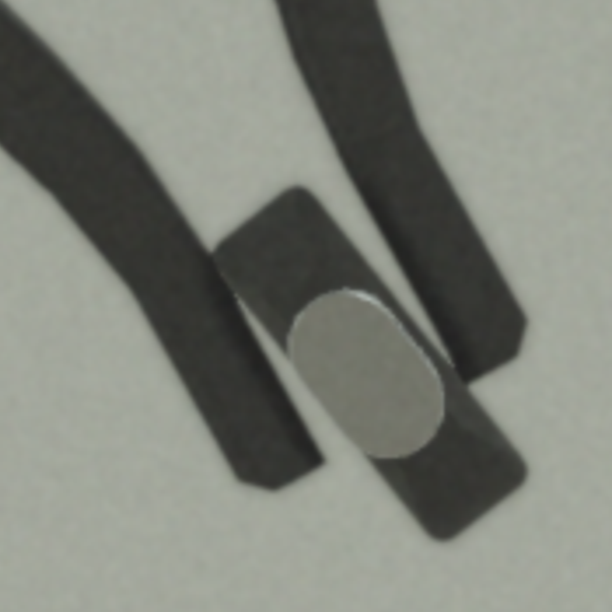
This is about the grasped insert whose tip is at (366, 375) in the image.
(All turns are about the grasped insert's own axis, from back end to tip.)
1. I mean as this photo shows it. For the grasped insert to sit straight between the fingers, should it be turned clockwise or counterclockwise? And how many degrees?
clockwise, 9°

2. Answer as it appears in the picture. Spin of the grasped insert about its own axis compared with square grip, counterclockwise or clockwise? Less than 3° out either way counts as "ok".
counterclockwise
